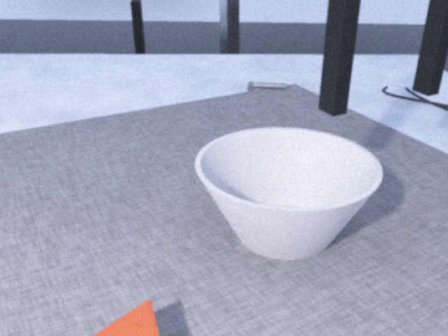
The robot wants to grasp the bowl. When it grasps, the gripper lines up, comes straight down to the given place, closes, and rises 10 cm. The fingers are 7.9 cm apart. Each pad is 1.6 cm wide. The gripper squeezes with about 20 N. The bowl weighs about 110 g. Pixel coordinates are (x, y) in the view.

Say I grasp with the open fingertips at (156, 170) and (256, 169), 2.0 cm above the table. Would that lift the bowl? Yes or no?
No
